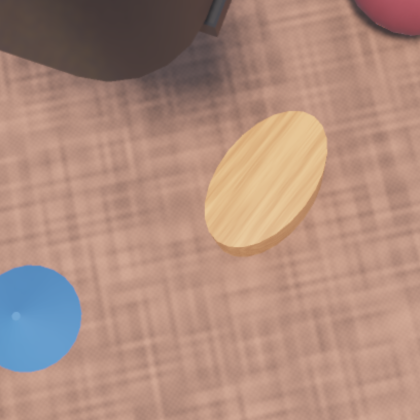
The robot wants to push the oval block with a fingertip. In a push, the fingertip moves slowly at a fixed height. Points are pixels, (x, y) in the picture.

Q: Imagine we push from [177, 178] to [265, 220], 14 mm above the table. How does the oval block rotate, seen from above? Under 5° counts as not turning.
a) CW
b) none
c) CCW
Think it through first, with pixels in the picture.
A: In the picture, it goes mostly right.
The center of mass is at [267, 186].
The push's line passes below the center of mass.
Pushing right, below the center of mass, turns it counterclockwise.
Answer: c
